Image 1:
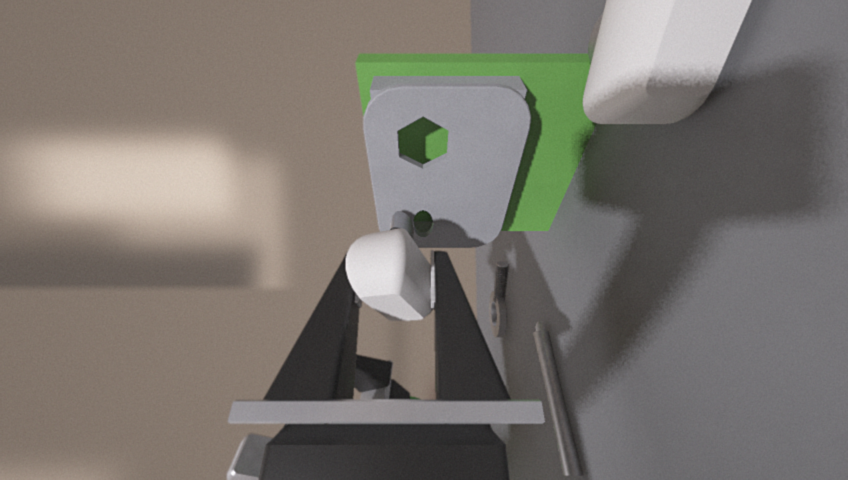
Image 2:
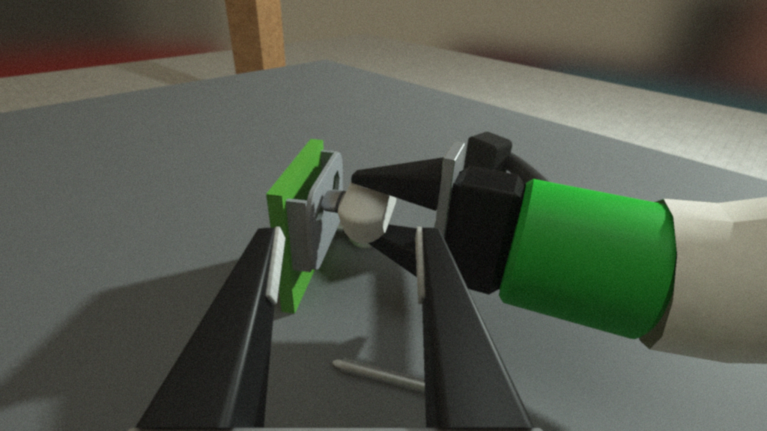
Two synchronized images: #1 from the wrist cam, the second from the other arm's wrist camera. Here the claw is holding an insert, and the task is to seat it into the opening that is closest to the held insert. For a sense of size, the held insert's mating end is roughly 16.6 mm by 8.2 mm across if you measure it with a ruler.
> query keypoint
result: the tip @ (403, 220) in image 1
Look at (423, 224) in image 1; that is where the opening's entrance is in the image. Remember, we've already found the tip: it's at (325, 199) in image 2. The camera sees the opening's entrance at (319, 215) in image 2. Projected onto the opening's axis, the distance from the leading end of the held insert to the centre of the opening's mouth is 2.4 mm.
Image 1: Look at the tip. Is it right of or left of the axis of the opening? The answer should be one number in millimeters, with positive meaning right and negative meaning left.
-9.0

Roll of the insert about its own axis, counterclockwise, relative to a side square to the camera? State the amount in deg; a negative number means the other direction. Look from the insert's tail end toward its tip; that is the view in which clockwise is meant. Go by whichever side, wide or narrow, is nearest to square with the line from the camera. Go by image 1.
27

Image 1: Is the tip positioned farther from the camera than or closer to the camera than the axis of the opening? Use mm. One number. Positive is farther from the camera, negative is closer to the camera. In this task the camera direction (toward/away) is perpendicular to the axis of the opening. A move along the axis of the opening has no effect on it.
-4.6

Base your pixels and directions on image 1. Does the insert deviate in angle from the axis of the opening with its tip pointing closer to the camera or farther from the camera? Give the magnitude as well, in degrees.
Closer, 9 degrees

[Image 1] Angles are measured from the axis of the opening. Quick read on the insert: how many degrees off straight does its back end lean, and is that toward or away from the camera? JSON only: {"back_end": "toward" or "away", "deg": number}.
{"back_end": "away", "deg": 9}

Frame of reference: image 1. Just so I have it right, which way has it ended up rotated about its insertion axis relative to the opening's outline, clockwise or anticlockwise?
Anticlockwise

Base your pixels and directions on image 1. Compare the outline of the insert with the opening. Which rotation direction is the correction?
Clockwise

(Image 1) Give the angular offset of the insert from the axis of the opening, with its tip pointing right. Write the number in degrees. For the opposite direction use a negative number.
3

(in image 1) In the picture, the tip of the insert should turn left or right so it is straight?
left

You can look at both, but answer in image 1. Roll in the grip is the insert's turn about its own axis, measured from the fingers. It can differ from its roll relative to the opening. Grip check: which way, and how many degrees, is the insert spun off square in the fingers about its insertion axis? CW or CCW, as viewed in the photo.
CCW 20°

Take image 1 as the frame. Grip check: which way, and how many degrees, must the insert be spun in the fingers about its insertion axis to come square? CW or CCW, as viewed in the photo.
CW 20°
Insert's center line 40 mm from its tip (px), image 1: (394, 305)
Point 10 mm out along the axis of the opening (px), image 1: (423, 240)
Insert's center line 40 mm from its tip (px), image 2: (387, 208)
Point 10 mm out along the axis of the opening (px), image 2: (335, 217)
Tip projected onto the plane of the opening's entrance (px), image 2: (321, 199)
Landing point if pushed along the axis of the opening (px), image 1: (403, 216)

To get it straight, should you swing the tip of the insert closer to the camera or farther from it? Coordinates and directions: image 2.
closer

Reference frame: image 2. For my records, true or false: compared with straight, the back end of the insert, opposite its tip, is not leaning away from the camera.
True
